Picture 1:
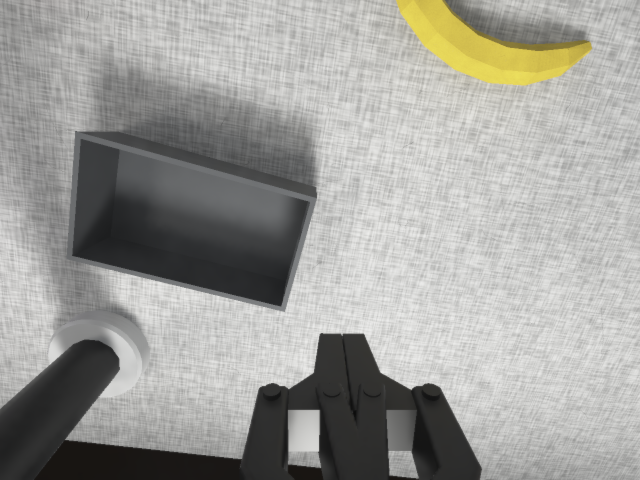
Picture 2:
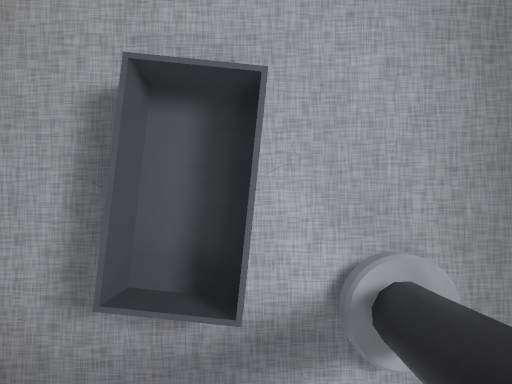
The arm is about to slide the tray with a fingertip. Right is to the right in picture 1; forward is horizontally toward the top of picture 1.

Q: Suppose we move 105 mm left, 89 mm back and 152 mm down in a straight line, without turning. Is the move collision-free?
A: Yes.
